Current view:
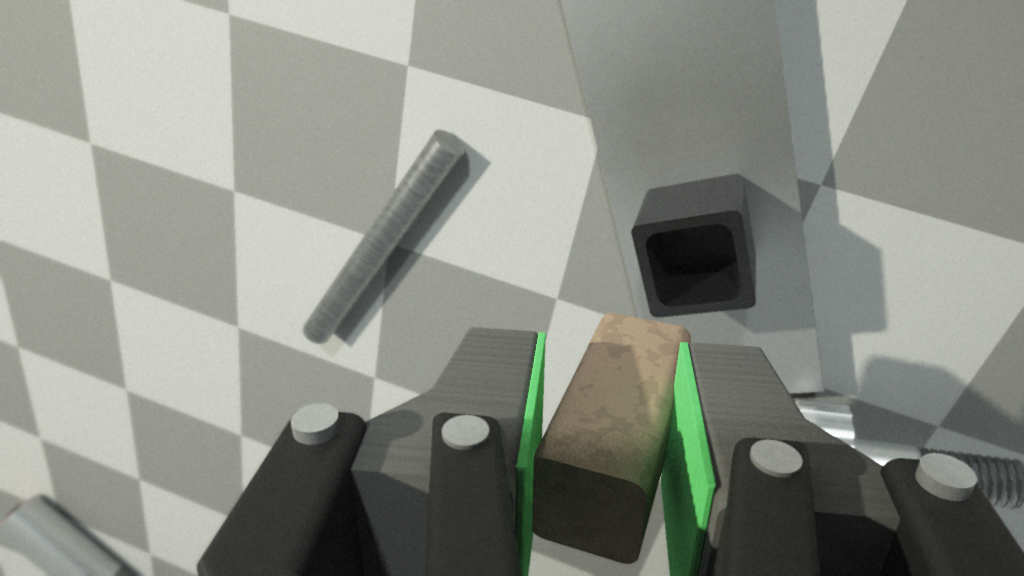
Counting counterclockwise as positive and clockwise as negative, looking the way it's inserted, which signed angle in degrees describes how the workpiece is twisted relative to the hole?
-17°
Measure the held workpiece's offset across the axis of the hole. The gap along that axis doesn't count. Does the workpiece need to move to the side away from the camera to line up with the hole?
No
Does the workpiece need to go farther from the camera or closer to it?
Closer to the camera, by 6.7 mm.
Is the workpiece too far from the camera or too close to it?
Too far from the camera, by 6.7 mm.
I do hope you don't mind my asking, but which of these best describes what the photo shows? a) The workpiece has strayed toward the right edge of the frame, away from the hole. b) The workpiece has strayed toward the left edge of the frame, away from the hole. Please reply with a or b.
b
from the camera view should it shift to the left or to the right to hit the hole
to the right
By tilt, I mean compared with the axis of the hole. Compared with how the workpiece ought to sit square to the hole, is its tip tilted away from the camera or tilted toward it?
Toward it
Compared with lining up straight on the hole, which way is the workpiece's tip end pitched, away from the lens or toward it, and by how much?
Toward the lens, 2°
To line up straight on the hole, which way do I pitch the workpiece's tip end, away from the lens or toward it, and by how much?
Away from the lens, 2°
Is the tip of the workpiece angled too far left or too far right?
Too far right
